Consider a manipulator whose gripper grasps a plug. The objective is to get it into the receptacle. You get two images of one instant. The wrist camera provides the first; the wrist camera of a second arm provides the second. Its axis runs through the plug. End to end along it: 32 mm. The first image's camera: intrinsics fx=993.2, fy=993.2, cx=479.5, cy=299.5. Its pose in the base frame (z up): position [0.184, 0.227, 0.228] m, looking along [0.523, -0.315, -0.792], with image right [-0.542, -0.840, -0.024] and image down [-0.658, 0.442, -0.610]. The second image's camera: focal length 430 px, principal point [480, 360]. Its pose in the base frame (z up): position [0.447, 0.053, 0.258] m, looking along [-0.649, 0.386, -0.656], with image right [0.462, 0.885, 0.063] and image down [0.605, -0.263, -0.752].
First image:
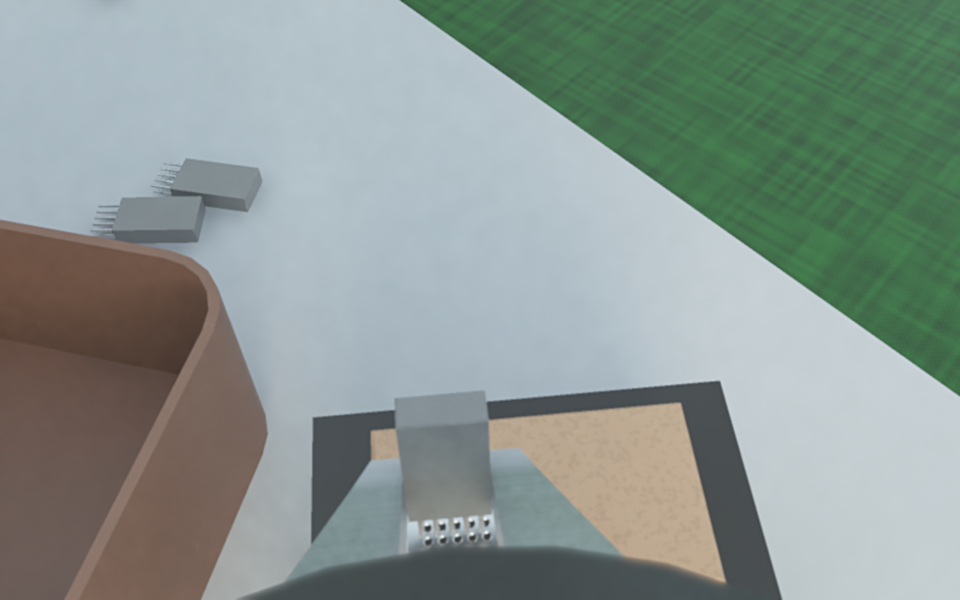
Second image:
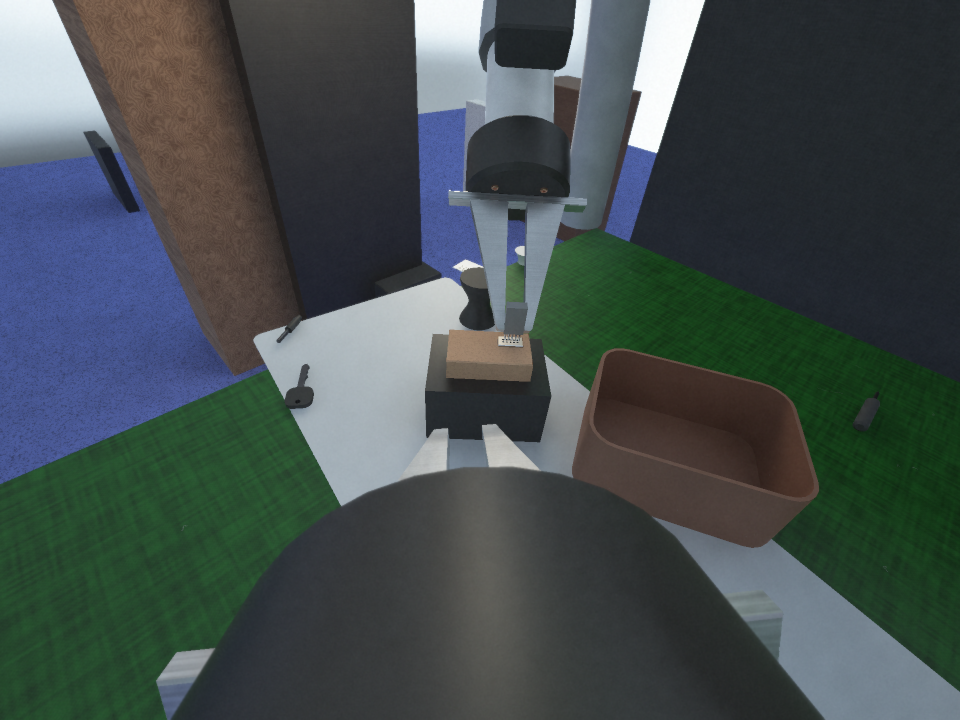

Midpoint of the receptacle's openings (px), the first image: [457, 532]
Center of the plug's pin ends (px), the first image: [451, 527]
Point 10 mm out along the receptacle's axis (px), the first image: [454, 506]
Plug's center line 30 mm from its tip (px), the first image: [441, 417]
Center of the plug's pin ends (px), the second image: [511, 338]
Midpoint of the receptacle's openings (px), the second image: [510, 341]
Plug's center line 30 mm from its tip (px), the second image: [516, 307]
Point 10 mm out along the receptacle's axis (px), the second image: [511, 329]
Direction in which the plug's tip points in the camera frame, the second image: [-0.05, 0.66, 0.75]
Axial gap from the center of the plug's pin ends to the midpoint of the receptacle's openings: 2.0 mm
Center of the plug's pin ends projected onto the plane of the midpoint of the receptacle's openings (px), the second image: [511, 341]
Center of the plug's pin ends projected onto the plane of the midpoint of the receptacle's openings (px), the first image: [452, 532]
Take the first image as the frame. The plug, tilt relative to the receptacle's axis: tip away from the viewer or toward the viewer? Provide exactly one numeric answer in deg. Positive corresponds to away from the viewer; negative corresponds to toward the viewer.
-8
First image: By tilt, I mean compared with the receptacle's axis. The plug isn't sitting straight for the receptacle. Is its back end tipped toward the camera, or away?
Away
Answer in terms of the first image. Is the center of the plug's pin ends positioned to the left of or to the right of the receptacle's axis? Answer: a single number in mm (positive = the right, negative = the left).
-0.9
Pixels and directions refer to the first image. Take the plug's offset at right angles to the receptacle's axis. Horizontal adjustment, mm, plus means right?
0.9 mm
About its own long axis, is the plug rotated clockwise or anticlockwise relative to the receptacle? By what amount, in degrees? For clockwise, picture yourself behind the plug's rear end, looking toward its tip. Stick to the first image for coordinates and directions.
0°
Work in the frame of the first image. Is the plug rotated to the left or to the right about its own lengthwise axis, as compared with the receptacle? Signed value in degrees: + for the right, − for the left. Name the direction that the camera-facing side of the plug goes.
0
